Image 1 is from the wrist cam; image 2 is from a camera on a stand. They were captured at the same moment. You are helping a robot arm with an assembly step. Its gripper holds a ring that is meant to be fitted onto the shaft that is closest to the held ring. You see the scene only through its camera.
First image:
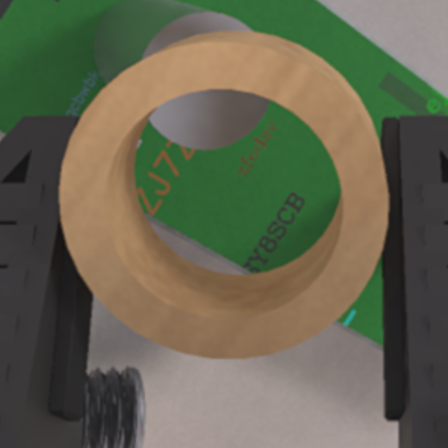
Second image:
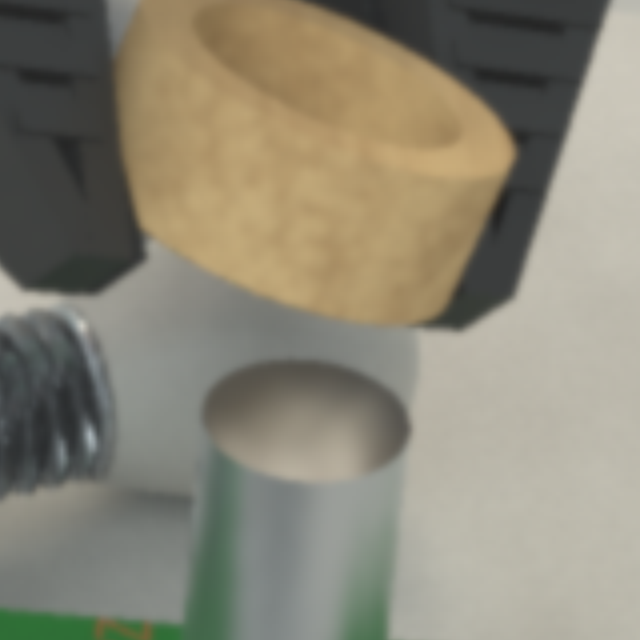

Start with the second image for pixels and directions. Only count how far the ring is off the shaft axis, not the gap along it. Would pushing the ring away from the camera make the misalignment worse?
Yes

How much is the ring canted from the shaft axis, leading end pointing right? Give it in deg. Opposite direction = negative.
-17.8

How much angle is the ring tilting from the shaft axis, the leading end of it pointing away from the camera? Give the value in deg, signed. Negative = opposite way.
-12.9

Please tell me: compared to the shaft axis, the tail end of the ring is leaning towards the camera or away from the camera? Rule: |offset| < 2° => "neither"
Away
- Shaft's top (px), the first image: (207, 82)
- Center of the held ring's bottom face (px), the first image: (238, 175)
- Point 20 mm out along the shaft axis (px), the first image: (269, 117)
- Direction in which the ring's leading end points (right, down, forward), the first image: [0.00, -0.25, 0.97]
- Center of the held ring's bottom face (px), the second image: (261, 222)
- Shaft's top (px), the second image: (306, 419)
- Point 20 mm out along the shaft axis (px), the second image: (332, 156)
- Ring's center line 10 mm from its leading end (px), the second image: (322, 87)
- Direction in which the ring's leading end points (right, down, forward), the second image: [-0.38, 0.89, 0.26]
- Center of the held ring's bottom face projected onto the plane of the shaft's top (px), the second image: (248, 363)
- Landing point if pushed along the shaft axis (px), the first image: (208, 151)

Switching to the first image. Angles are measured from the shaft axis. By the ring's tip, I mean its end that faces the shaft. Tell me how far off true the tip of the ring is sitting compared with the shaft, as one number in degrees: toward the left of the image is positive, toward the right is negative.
-21.9°

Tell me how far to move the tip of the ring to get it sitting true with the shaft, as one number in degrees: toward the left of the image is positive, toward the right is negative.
21.9°
